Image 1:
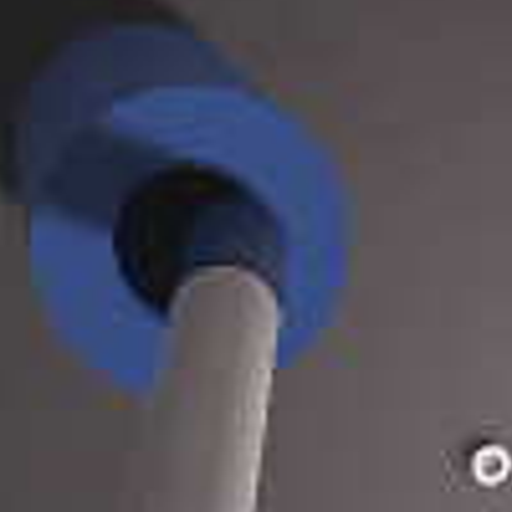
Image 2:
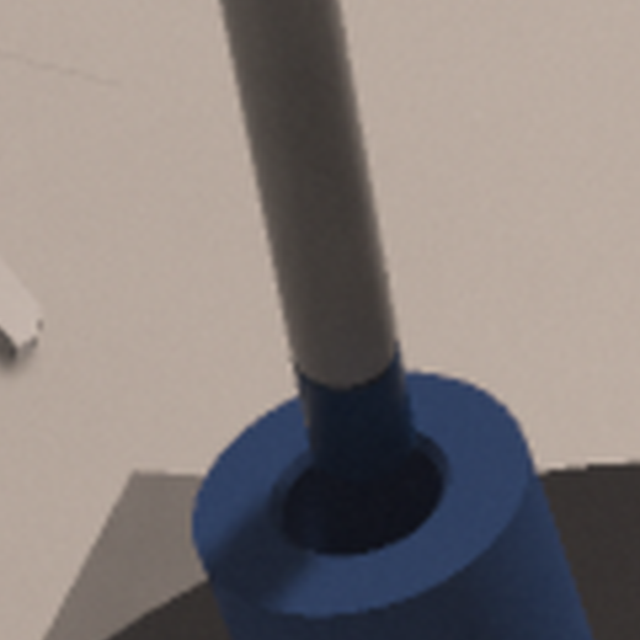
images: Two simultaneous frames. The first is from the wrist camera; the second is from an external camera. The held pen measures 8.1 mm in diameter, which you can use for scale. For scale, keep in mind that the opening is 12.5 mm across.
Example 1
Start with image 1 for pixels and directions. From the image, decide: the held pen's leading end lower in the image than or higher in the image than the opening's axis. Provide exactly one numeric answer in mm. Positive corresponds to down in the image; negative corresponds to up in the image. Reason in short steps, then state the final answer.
Leading end at (239, 239), opening at (190, 244)
Gap along the axis ≈ 1.0 mm
Pushed straight in, it lands at (238, 236)
Its miss has a component of 6.7 px up in the image
Scale that way ≈ 12.02 px/mm
Offset = 6.7 / 12.02 = 0.6 mm
Final answer: -0.6
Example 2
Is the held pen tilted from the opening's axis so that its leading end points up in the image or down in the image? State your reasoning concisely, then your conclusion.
Leading end at (239, 239)
30 mm back along its center line: (206, 414)
If it were straight, that would be at (295, 326)
The difference has a component of 91.9 px down in the image
At about 14.34 px/mm, that's 91.9 / 14.34 = 6.4 mm
Its back end leans asin(6.4 / 30) = 12° that way, so its leading end points up in the image
Final answer: up
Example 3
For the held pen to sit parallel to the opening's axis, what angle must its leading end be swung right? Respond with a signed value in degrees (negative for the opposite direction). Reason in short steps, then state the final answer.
Leading end at (239, 239)
30 mm back along its center line: (206, 414)
If it were straight, that would be at (295, 326)
The difference has a component of 86.3 px left
At about 14.6 px/mm, that's 86.3 / 14.6 = 5.9 mm
Its back end leans asin(5.9 / 30) = 11° that way, so its leading end points right
Final answer: -11
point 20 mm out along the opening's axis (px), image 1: (218, 298)
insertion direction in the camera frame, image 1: [-0.06, -0.12, 0.99]
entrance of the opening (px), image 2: (358, 490)
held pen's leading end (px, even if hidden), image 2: (363, 444)
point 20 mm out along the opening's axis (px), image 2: (289, 298)
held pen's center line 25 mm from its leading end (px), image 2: (328, 258)
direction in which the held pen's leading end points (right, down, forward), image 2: [0.22, 0.57, 0.79]
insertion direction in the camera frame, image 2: [0.35, 0.73, 0.59]
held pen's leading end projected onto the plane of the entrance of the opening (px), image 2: (366, 454)
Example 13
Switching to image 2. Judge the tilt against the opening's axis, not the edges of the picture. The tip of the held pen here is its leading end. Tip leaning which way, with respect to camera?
Away from the camera.
